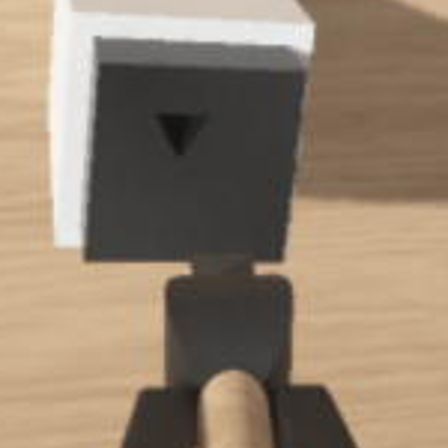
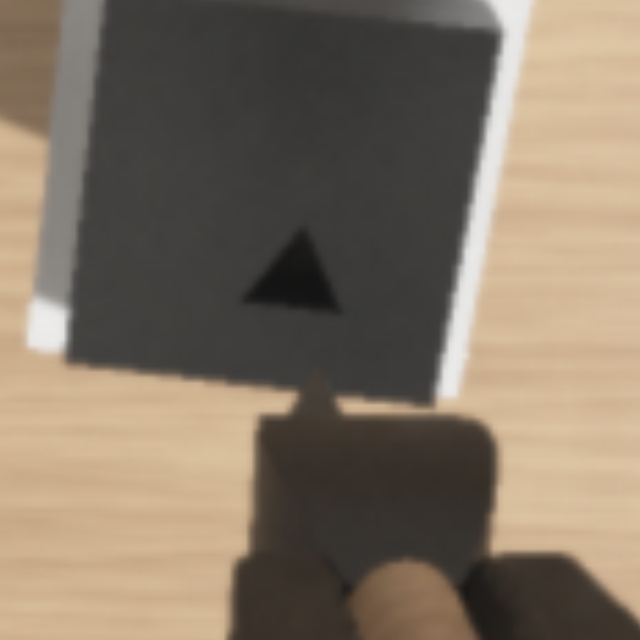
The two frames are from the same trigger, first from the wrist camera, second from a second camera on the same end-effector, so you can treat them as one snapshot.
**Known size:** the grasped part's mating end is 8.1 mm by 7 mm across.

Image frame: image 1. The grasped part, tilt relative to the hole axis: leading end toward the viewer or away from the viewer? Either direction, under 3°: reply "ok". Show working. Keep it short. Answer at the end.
If it were straight, the grasped part would be seen about 29° from end-on
It's seen about 27° from end-on
Its rear end leans 29 - 27 = 2° toward the viewer, so its leading end points away from the viewer
So: ok
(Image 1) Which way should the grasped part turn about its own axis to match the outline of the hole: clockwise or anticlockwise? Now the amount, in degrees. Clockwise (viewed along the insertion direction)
Clockwise, 5°
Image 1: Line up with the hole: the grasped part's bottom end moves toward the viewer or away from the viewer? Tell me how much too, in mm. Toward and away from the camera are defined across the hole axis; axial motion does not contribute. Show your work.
Image 1: leading end at (221, 269), hole at (181, 129)
Image 2: leading end at (313, 425), hole at (295, 279)
Let g be the gap along the axis, d the offset away from image 1's camera, and s the offset to the right in image 1
s ≈ -0.7 mm
In image 1 it looks 18.7 mm out along the axis: 0.38 g + 0.92 d = 18.7
In image 2 it looks 10.3 mm out along the axis: 0.32 g - 0.94 d + 0.13 s = 10.3
Solving: g = 41.6 mm, d = 3.1 mm
So: Toward, 3.1 mm
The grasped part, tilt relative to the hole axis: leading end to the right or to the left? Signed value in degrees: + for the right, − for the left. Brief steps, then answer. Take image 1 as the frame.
Leading end at (221, 269)
30 mm back along its center line: (231, 402)
If it were straight, that would be at (263, 402)
The difference has a component of 30.1 px to the left
At about 9.53 px/mm, that's 30.1 / 9.53 = 3.2 mm
Its rear end leans asin(3.2 / 30) = 6° that way, so its leading end points to the right
So: 6
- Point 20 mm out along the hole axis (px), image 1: (197, 179)
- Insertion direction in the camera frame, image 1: [-0.19, -0.28, 0.94]
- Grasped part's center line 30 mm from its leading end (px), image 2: (391, 624)
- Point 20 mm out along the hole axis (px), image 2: (303, 359)
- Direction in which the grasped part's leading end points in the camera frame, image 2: [0.00, -0.40, 0.92]
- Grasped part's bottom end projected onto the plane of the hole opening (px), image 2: (295, 245)
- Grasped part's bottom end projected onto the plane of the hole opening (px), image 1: (182, 148)
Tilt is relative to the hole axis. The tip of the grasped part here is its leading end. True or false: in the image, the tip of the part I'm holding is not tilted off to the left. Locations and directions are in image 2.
False
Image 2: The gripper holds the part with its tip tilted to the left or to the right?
The tip is tilted to the left.
